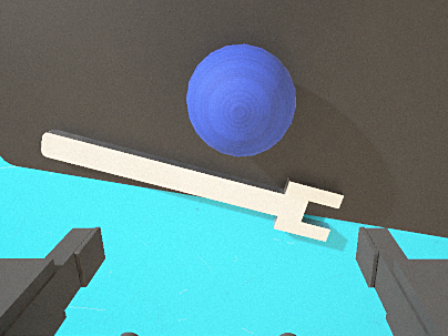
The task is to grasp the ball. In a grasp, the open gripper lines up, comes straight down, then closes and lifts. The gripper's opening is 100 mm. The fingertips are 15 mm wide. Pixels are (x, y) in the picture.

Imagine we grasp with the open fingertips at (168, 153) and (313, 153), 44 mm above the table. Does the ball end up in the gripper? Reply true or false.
false
